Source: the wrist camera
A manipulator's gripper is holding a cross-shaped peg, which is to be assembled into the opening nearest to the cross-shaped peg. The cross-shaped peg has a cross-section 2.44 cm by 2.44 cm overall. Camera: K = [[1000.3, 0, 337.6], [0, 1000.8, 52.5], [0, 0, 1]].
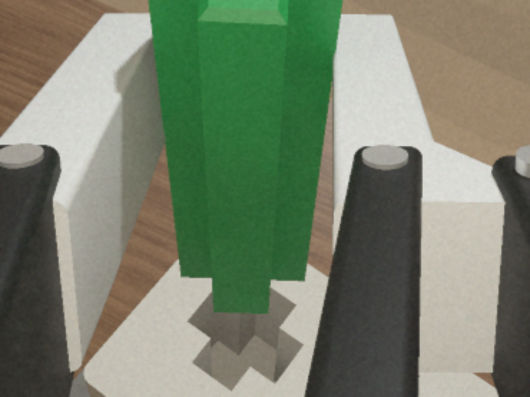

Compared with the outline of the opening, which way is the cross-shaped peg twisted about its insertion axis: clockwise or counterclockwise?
It's twisted counterclockwise.
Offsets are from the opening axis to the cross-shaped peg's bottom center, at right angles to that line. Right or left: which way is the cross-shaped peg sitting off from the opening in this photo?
left
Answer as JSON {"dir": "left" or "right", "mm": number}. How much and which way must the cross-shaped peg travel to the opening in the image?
{"dir": "right", "mm": 1}
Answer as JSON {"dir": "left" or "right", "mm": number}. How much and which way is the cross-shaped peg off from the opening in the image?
{"dir": "left", "mm": 1}
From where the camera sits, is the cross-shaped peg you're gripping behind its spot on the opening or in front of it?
Behind
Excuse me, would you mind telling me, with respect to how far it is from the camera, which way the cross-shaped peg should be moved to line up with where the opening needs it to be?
Nearer the camera
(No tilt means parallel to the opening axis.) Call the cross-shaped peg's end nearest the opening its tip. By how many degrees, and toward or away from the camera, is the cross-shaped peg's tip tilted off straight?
2 degrees, away from the camera.
